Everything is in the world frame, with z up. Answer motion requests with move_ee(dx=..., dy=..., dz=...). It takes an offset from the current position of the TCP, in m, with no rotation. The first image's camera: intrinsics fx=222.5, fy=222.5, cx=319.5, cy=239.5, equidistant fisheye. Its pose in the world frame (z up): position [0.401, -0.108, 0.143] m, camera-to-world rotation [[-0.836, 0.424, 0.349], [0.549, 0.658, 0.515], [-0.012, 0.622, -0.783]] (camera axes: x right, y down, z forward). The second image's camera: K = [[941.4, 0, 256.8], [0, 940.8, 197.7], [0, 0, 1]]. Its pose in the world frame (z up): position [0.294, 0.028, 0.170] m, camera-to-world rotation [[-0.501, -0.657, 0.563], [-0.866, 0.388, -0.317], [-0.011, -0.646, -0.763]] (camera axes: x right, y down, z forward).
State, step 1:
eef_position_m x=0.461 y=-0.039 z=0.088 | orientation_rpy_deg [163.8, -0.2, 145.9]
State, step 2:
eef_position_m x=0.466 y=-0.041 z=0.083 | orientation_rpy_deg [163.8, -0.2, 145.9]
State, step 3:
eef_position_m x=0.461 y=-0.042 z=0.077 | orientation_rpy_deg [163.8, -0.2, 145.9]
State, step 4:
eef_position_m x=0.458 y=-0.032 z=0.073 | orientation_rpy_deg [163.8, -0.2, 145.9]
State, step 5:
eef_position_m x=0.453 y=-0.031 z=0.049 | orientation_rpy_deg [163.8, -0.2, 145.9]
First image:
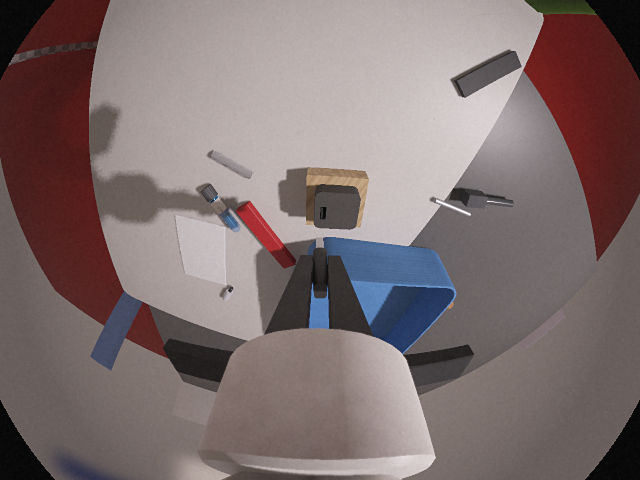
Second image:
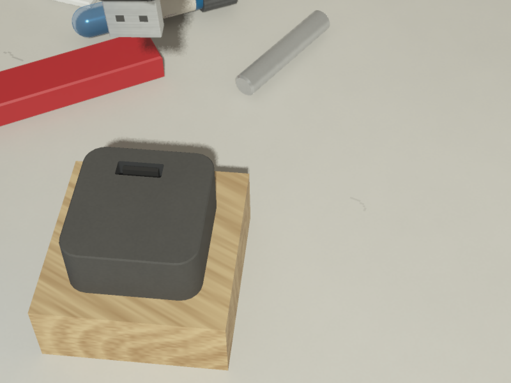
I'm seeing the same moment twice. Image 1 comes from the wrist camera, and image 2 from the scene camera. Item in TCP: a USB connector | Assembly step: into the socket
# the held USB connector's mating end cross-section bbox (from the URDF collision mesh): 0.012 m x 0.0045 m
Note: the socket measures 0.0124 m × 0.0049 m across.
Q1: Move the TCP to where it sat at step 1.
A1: move_ee(dx=0.008, dy=-0.008, dz=0.039)
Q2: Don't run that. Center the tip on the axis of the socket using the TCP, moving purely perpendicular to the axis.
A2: move_ee(dx=0.000, dy=0.005, dz=0.000)
